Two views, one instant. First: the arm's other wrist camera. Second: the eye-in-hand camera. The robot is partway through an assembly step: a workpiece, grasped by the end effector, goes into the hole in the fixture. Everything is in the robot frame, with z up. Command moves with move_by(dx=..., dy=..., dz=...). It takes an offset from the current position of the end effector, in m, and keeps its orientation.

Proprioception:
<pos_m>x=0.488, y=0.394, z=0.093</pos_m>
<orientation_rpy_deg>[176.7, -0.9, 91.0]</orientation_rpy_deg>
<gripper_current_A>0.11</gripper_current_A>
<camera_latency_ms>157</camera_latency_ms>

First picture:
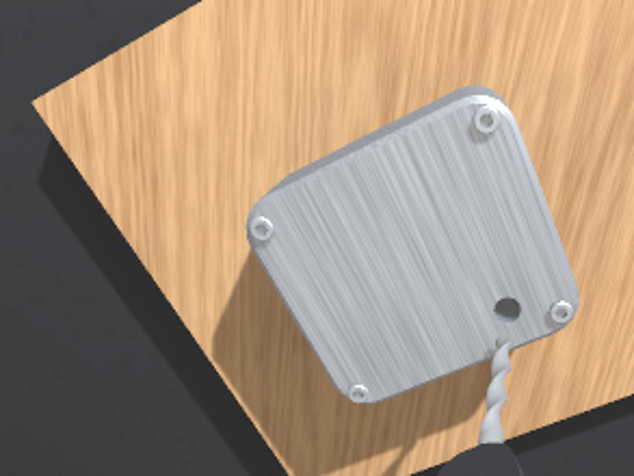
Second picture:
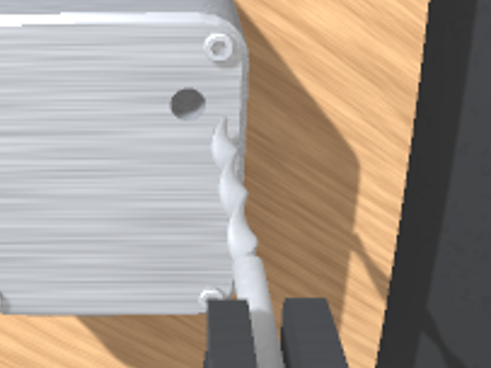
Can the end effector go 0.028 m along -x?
move_by(dx=-0.028, dy=0.000, dz=0.000)
